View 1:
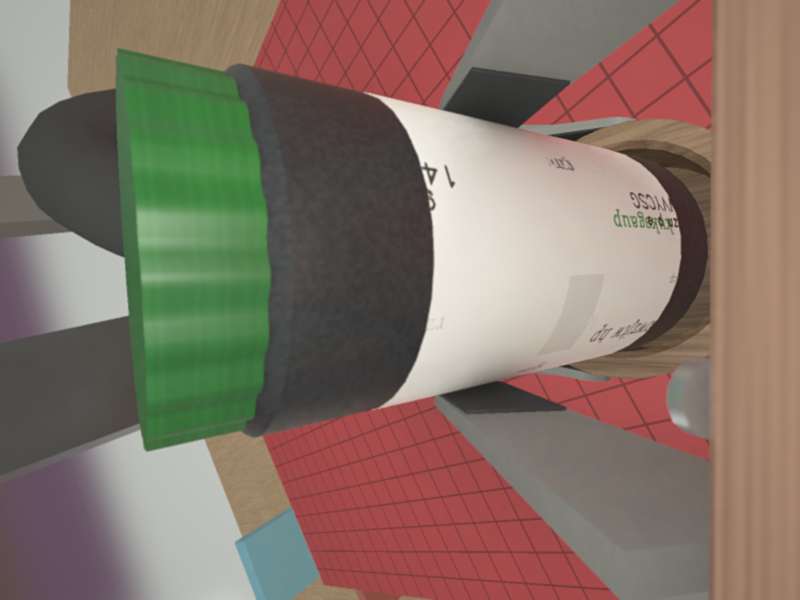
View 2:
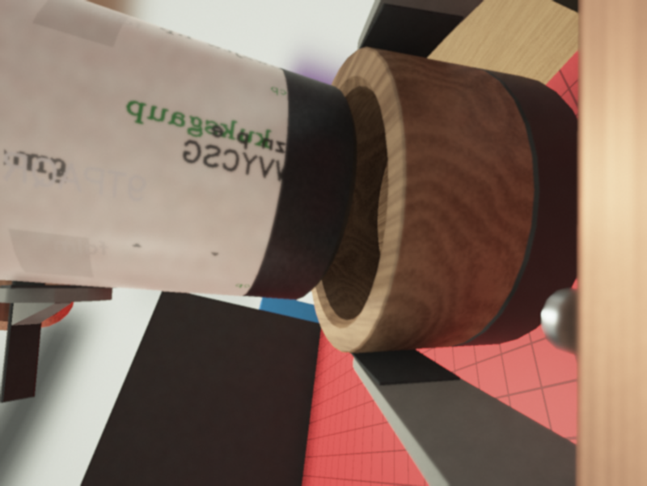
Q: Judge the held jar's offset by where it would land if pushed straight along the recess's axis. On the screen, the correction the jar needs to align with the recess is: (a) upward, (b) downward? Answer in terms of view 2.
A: (b) downward
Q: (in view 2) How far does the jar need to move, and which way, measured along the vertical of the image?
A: 2.3 mm toward the bottom
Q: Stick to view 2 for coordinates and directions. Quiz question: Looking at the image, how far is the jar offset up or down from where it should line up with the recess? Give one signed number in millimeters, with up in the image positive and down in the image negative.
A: +2.3 mm
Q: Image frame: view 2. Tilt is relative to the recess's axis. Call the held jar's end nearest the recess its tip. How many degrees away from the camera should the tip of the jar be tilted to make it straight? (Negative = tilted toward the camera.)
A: -7°
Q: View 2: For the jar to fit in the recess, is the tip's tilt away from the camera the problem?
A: Yes
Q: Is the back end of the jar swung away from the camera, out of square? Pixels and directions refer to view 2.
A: No
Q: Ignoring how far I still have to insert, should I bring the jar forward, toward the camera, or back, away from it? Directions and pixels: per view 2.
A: I should bring it forward.
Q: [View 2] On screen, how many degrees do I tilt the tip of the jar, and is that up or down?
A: 7°, up
